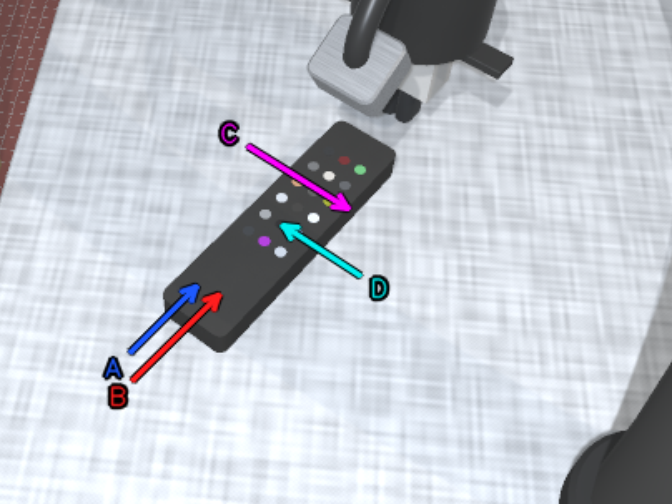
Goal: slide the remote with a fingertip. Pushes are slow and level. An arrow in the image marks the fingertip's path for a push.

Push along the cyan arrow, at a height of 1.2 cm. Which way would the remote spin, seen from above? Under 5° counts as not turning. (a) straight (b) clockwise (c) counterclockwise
a
